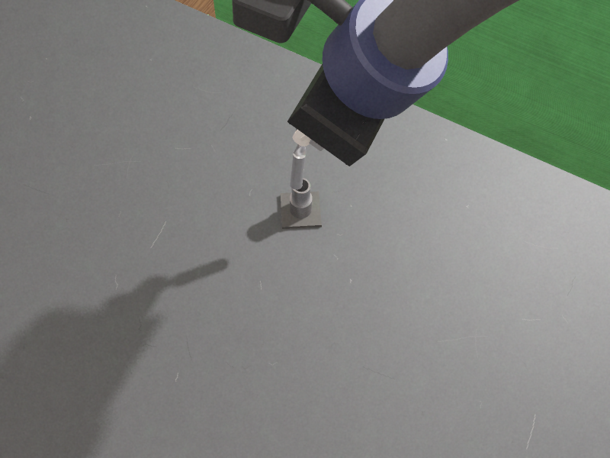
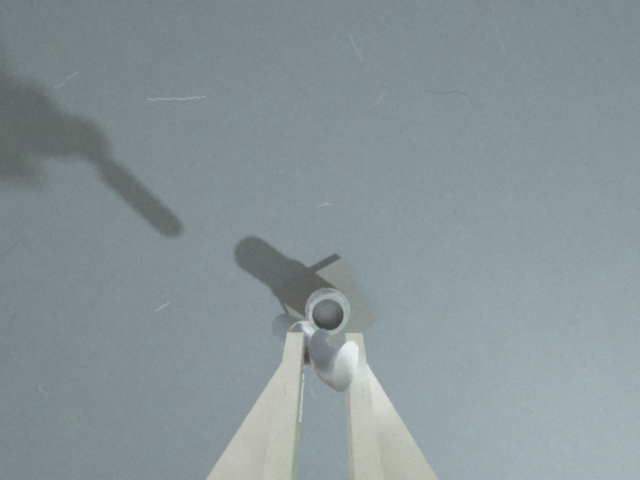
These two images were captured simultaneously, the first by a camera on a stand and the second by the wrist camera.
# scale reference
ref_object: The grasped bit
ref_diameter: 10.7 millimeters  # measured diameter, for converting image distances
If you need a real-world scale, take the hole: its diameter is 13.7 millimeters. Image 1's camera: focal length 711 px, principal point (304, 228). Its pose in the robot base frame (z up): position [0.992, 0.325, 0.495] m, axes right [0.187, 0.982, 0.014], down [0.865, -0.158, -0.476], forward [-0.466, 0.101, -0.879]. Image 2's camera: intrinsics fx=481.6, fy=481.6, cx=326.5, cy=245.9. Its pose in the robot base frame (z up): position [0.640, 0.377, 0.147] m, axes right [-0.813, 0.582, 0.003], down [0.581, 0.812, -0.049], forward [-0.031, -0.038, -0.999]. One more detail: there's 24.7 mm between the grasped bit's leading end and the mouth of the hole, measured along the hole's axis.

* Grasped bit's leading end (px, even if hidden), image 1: (296, 186)
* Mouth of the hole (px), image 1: (301, 185)
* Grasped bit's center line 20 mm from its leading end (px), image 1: (297, 169)
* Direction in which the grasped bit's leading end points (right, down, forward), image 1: [-0.09, 0.65, 0.75]
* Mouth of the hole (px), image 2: (327, 314)
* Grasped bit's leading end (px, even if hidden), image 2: (284, 327)
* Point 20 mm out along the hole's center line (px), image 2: (328, 319)
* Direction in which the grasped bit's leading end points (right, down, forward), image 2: [-0.23, 0.07, 0.97]
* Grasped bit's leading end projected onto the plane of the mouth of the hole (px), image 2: (289, 320)
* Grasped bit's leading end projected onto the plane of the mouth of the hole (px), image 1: (295, 200)

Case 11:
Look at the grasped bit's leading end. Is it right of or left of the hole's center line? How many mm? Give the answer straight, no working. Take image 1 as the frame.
5 mm left

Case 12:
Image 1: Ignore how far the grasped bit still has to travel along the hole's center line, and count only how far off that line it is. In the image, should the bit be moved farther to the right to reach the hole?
Yes

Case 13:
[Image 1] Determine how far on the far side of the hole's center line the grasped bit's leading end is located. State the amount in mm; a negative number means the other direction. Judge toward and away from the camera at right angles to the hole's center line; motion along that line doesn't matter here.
-16

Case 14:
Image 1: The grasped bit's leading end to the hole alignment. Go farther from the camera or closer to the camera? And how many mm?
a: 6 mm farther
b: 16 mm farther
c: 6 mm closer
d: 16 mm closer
b

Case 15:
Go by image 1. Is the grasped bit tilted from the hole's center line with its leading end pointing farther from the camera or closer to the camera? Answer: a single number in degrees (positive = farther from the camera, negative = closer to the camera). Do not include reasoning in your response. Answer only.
-12

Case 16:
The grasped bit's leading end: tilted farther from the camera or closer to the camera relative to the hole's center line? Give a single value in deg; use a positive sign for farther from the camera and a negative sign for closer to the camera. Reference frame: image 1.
-12

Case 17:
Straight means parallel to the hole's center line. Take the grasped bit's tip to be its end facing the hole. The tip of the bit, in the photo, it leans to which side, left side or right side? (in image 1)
left

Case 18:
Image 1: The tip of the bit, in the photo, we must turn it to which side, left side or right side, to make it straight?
right

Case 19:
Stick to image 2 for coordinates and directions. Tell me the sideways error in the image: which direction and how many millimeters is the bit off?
Left, 17 mm

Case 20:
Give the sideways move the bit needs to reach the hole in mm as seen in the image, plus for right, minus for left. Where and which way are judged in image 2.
+17 mm

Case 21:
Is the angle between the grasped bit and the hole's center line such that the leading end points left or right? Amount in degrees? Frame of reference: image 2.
13° left

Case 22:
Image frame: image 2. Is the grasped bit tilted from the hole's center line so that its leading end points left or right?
Left
